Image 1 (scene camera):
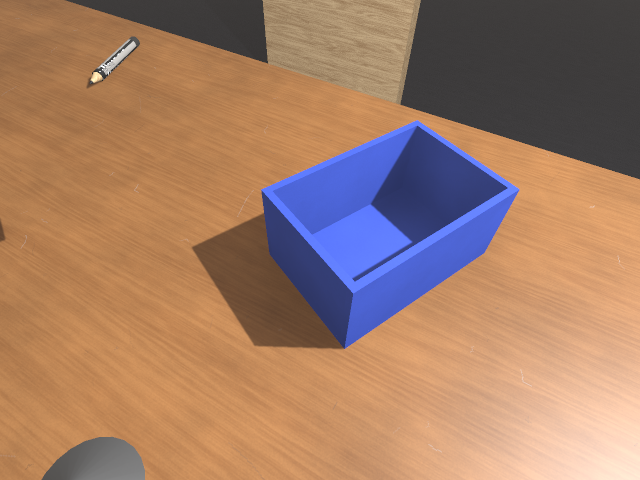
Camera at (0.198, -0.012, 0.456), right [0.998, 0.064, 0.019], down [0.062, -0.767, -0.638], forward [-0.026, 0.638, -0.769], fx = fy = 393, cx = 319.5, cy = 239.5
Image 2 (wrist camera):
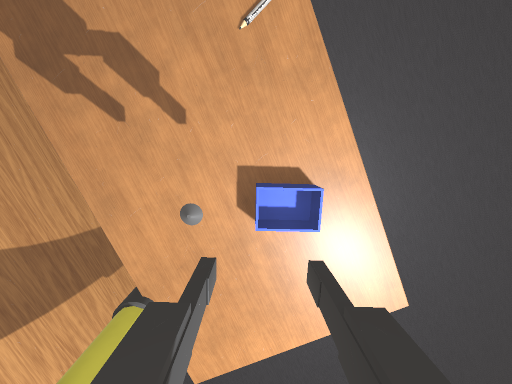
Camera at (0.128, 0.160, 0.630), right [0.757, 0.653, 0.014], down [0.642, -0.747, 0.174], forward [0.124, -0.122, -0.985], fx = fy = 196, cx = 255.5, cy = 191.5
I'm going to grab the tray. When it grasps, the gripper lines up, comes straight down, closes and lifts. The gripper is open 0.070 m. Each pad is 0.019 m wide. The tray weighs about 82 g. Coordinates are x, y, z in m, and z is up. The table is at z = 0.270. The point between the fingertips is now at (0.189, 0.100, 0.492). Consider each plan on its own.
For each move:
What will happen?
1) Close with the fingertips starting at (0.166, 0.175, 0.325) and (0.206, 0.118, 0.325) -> The fingers miss it, and close on air.
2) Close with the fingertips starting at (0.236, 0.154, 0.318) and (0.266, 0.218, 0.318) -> It's held firmly, and lifts cleanly.
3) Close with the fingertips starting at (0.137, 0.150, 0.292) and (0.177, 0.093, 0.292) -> It slips out as the fingers close.
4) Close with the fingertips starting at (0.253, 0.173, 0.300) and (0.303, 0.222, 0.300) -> It's held firmly, and lifts cleanly.
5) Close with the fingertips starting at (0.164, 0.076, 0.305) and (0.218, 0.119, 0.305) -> It's held firmly, and lifts cleanly.
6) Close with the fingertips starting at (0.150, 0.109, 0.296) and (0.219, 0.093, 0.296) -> A finger hits the tray on the way in.
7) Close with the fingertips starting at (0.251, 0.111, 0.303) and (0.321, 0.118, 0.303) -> A finger hits the tray on the way in.
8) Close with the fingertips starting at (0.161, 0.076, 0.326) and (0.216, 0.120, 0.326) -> The fingers miss it, and close on air.
